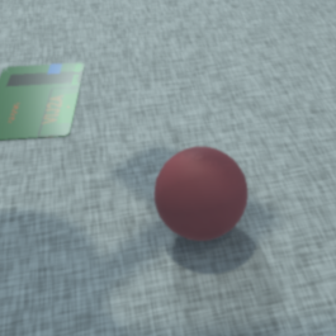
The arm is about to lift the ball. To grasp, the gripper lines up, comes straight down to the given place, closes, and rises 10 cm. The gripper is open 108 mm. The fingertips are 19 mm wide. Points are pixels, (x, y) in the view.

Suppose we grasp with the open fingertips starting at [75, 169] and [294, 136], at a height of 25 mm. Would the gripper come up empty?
Yes
